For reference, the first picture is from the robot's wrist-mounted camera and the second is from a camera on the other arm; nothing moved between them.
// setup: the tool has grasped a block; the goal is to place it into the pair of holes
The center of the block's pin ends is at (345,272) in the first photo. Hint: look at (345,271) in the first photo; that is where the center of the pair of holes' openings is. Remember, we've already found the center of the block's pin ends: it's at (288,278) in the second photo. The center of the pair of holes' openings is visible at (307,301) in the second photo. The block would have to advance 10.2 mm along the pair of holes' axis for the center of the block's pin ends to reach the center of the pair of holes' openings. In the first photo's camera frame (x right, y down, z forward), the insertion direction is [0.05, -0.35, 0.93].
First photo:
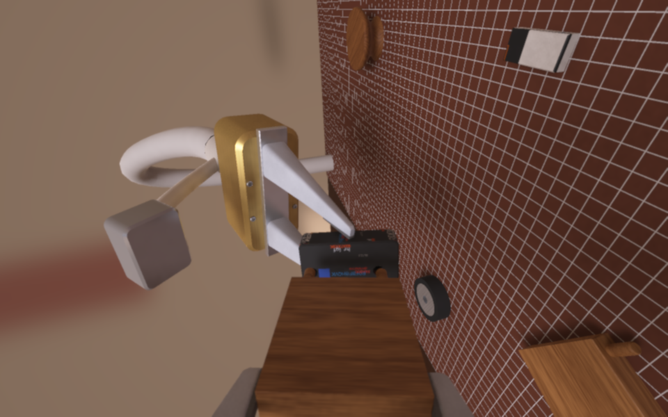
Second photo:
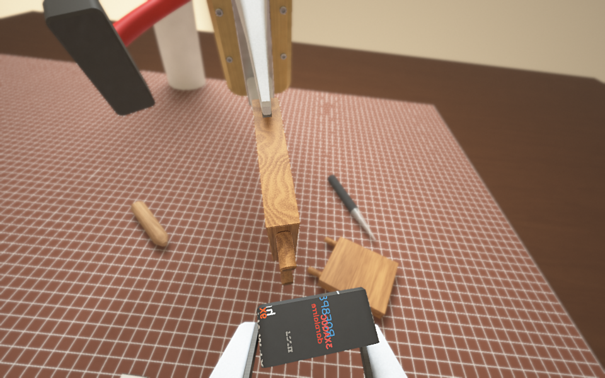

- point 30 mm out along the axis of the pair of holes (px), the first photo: (344,304)
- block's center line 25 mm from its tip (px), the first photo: (345,300)
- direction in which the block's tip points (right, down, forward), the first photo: [0.05, -0.35, 0.93]
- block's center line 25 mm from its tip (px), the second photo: (280,223)
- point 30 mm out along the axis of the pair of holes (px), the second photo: (296,232)
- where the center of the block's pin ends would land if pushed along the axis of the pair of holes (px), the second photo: (291,304)
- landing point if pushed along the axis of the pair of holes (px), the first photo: (345,262)
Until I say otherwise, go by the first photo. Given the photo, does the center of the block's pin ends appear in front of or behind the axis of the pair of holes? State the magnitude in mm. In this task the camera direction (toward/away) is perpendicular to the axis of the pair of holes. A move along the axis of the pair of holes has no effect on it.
6.6 mm in front
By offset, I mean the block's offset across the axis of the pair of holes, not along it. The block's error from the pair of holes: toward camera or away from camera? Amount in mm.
Toward camera, 6.6 mm.
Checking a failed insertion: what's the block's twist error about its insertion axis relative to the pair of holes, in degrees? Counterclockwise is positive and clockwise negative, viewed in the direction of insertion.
-3°
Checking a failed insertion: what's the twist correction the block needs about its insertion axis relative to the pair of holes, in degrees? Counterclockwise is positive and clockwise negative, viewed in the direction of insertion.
3°
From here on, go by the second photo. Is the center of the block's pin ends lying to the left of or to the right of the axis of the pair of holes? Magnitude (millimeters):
6.6 mm left
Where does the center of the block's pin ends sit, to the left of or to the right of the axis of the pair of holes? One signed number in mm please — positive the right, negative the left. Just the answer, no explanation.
-6.6
